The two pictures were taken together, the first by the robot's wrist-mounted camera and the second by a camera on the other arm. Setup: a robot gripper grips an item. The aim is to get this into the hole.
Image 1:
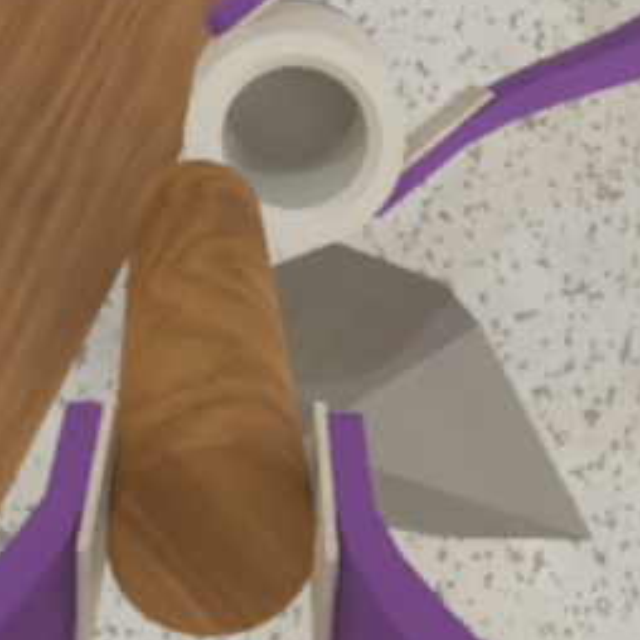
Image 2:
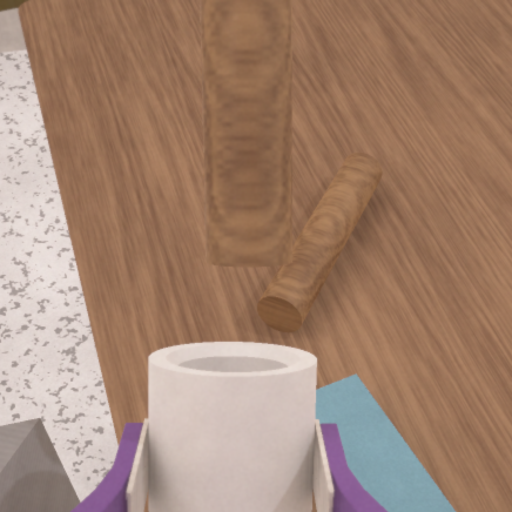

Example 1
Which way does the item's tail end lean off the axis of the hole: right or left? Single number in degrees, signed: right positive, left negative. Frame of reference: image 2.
-2

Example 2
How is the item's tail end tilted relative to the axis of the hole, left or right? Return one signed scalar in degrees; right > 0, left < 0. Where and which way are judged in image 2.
-2

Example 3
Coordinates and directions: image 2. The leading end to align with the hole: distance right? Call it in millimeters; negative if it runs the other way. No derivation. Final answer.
-2.7

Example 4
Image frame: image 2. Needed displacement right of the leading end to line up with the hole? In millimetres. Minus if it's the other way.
-2.7

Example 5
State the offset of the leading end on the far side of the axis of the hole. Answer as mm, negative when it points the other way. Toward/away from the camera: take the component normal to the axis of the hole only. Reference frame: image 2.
14.4

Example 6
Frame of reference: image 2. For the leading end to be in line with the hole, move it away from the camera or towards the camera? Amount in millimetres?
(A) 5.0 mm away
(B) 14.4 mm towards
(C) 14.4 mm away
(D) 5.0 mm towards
B

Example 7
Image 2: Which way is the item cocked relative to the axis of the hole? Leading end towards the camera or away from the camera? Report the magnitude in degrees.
2° away
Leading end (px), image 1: [197, 222]
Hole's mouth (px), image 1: [295, 141]
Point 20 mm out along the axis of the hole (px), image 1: [298, 178]
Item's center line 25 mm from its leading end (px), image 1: [200, 283]
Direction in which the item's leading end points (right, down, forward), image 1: [-0.11, -0.28, 0.95]
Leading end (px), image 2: [249, 261]
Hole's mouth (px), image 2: [233, 357]
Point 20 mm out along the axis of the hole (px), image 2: [235, 247]
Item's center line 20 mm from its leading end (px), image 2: [248, 157]
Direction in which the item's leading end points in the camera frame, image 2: [0.00, 0.98, 0.20]
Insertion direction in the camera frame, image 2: [-0.03, 0.99, 0.16]
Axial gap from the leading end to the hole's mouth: 16.2 mm
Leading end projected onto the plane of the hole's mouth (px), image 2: [247, 342]
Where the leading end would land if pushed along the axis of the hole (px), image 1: [200, 189]

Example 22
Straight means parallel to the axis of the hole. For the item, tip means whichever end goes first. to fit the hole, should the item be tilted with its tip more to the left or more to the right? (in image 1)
right

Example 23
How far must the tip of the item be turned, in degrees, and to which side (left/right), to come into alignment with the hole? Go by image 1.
3 degrees, right

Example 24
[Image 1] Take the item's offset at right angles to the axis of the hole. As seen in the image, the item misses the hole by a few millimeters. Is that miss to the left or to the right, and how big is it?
To the left, 13.1 mm

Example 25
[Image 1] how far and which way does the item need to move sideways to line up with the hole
13.1 mm right
